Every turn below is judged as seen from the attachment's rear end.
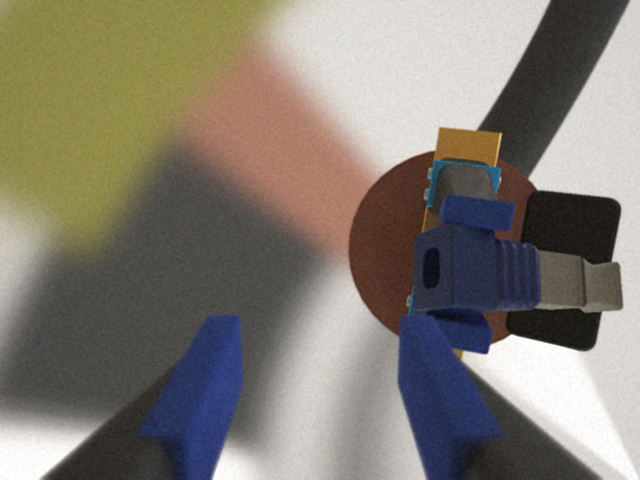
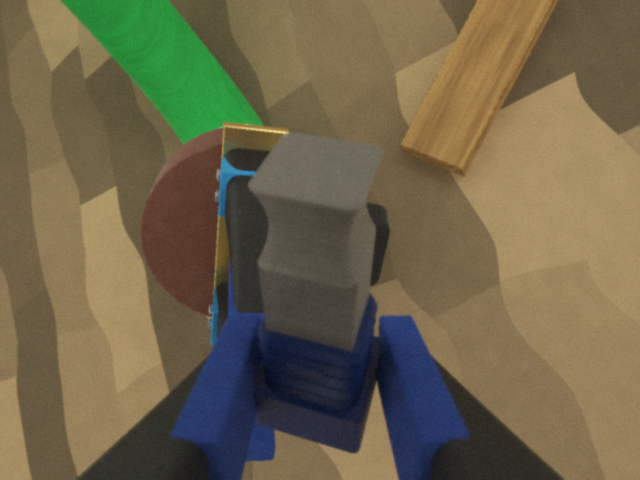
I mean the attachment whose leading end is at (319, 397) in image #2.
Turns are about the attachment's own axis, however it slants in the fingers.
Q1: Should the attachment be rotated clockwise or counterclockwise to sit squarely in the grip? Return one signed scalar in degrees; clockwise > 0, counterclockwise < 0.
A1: -17
